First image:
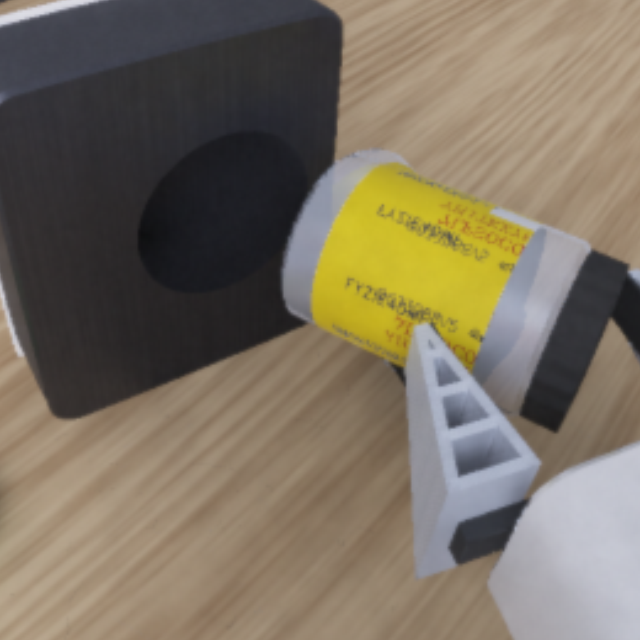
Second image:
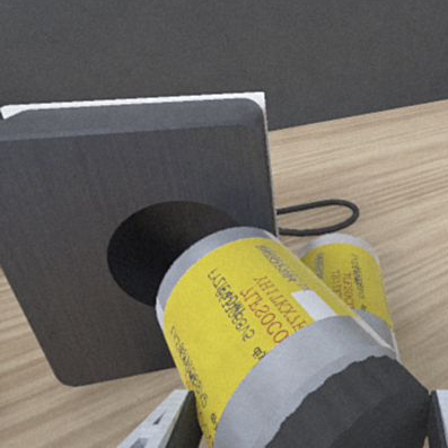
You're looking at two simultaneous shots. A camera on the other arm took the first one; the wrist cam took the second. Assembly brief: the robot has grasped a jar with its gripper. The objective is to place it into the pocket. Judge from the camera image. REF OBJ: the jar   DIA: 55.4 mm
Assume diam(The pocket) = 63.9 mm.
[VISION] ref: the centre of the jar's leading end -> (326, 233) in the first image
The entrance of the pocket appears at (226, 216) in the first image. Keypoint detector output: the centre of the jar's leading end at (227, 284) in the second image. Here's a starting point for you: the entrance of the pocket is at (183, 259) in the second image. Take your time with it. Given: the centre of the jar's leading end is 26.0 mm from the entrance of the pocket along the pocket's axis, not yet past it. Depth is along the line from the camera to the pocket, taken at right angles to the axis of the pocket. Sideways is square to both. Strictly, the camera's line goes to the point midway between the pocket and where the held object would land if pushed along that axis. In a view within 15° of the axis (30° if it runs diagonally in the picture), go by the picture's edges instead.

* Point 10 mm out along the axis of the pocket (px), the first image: (241, 233)
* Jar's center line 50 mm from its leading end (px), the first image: (468, 294)
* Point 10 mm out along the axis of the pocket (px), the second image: (179, 273)
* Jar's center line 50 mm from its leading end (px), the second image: (284, 365)
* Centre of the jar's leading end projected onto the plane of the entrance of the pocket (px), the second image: (231, 248)
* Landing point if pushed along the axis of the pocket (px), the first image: (283, 190)
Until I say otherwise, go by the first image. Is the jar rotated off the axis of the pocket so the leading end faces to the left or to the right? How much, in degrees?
Left, 20.8 deg
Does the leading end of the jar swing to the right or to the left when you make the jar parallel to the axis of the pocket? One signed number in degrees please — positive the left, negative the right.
-20.8
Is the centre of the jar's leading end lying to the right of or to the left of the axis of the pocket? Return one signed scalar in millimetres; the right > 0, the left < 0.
20.0
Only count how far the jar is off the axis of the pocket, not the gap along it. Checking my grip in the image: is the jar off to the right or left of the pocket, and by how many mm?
Right, 20.0 mm
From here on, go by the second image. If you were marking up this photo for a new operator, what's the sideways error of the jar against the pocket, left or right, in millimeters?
Right, 20.3 mm
